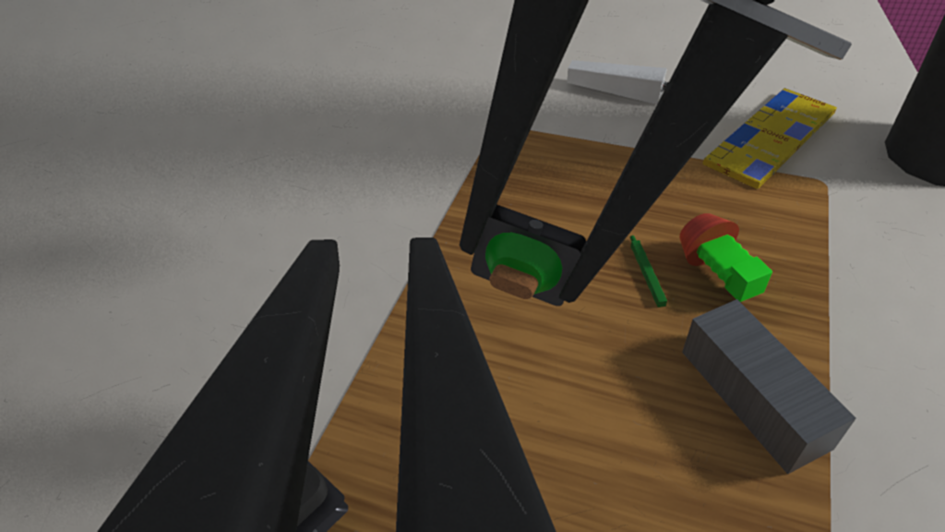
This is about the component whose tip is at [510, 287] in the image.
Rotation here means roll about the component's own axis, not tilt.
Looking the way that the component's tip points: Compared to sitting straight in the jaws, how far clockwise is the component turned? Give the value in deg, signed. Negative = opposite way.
7

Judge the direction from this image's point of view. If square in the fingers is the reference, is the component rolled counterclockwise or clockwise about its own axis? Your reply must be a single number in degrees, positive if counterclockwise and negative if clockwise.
7
